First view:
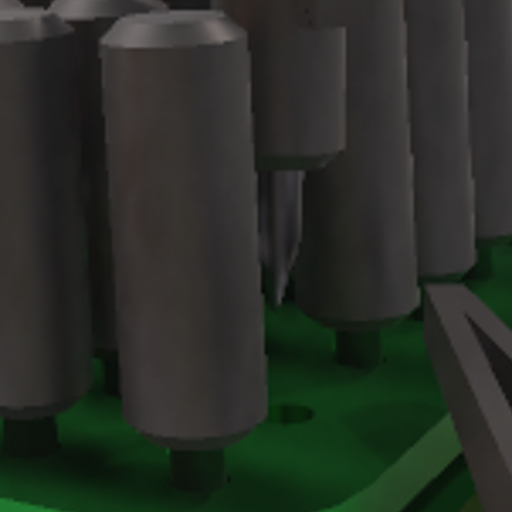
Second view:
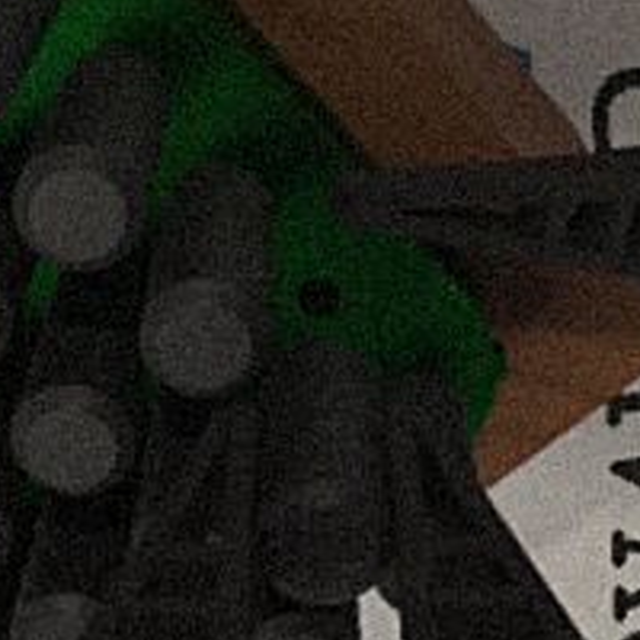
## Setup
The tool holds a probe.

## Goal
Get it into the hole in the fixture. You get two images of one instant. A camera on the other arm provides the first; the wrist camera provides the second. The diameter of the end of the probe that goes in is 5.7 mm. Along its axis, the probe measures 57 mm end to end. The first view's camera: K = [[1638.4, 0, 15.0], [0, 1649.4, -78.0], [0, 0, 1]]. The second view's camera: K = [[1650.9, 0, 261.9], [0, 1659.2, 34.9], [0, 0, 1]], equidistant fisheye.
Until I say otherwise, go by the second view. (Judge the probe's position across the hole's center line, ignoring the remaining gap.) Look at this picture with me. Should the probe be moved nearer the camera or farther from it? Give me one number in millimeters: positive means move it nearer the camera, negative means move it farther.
+0.7 mm

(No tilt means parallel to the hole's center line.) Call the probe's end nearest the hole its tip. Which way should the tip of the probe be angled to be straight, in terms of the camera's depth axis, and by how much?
Toward the camera, 4°

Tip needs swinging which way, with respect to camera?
Toward the camera.

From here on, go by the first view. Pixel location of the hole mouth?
[286, 414]

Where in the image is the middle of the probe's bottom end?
[274, 310]

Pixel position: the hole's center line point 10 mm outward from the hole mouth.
[281, 323]

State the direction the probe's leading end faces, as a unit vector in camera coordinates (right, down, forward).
[-0.01, 1.00, 0.03]

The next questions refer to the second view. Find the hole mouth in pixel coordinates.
[318, 297]

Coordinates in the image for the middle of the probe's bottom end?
[318, 339]

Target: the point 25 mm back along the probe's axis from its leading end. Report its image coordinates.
[321, 418]

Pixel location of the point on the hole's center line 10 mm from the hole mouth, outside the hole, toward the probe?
[319, 329]

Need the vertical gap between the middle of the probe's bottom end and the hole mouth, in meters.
0.0115

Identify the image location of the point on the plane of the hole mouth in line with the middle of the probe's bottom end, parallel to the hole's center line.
[317, 302]

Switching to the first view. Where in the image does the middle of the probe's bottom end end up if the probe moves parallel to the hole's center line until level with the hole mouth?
[279, 414]
